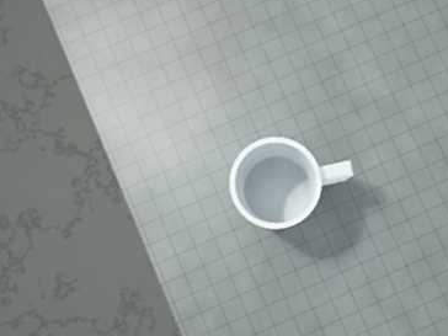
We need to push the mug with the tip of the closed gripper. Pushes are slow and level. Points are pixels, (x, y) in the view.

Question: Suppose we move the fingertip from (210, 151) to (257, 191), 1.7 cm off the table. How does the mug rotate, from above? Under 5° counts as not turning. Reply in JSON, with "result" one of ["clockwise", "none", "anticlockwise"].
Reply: {"result": "anticlockwise"}
